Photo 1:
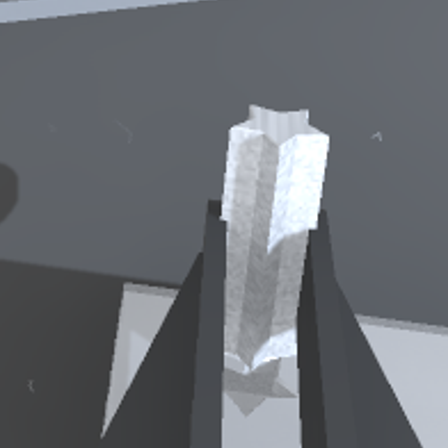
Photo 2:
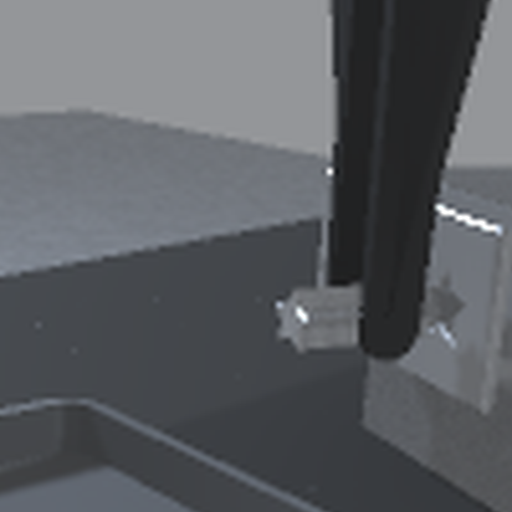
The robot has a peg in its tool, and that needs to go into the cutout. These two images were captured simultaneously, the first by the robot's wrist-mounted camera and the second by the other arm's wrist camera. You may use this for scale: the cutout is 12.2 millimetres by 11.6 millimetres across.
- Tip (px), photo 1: [251, 345]
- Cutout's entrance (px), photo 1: [245, 378]
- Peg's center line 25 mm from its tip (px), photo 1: [277, 144]
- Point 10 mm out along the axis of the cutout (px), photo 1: [260, 305]
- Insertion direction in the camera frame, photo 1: [-0.14, 0.84, 0.52]
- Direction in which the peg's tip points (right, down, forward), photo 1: [-0.08, 0.85, 0.52]
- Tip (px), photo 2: [420, 308]
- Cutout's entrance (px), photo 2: [442, 306]
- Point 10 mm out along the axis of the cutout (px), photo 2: [395, 309]
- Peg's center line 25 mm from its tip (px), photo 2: [302, 319]
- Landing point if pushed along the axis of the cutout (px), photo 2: [442, 307]
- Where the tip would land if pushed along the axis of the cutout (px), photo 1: [245, 378]

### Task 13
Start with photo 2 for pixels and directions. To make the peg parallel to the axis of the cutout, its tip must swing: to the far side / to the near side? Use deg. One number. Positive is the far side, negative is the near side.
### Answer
-3

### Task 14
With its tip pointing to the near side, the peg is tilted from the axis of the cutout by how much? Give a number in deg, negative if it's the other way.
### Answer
-3

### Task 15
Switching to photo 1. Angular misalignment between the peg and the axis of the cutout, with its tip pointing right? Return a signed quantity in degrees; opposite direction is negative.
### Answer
3

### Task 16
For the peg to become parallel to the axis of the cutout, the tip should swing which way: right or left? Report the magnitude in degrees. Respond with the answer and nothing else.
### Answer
Left, 3°
